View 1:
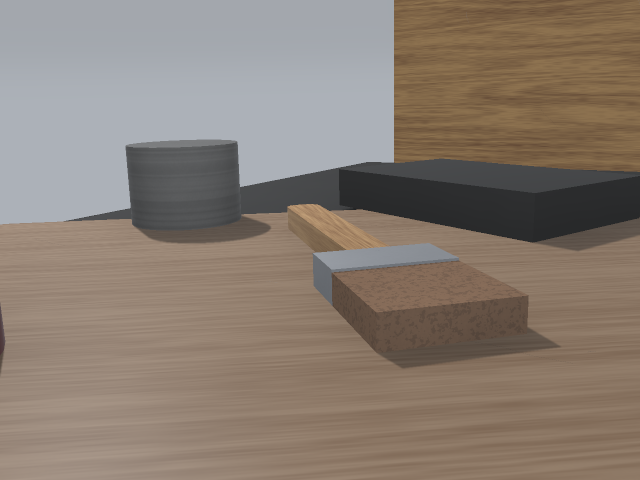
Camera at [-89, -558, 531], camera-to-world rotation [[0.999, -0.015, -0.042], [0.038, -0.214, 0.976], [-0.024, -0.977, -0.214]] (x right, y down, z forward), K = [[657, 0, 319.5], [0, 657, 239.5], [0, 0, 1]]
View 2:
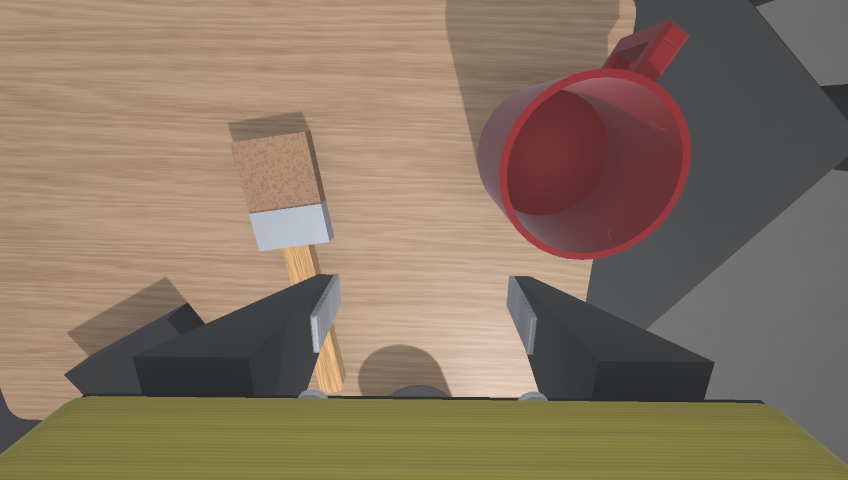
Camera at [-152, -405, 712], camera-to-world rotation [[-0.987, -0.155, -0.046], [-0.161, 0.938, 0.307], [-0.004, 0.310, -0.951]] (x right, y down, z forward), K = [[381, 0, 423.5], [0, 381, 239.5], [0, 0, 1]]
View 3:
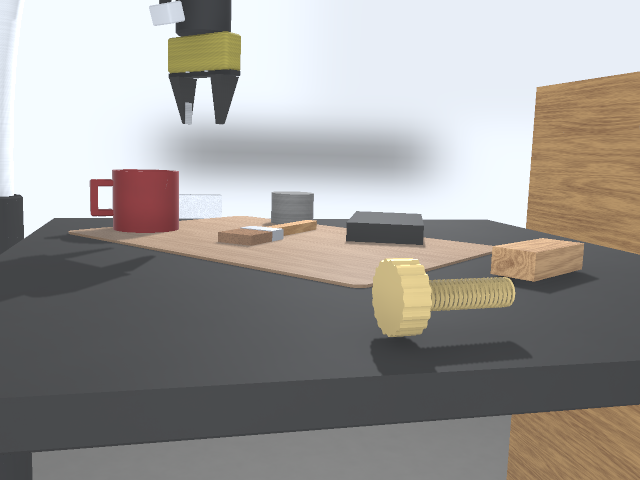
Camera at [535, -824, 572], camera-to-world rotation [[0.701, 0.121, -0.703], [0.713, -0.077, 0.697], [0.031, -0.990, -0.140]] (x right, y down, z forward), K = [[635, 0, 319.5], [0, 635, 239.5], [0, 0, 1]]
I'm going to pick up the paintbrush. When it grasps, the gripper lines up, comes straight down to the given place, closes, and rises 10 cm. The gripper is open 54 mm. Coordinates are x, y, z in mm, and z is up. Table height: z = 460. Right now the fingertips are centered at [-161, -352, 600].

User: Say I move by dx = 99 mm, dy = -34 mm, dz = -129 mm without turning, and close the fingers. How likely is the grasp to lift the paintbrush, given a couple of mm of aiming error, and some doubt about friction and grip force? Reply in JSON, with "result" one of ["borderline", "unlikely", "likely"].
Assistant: {"result": "unlikely"}

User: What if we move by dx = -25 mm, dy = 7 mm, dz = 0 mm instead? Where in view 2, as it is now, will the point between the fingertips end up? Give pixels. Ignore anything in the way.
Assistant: [495, 318]

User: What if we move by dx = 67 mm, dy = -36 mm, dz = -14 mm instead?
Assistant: [237, 140]

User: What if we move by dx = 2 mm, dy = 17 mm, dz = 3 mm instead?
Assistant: [410, 338]

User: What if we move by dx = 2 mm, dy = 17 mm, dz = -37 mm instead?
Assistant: [412, 287]

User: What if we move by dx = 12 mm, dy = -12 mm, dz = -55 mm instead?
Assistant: [402, 209]

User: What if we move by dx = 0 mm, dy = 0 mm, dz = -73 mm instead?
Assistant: [424, 227]

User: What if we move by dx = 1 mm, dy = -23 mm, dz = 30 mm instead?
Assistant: [434, 256]

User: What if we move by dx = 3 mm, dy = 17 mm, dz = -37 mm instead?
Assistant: [410, 287]
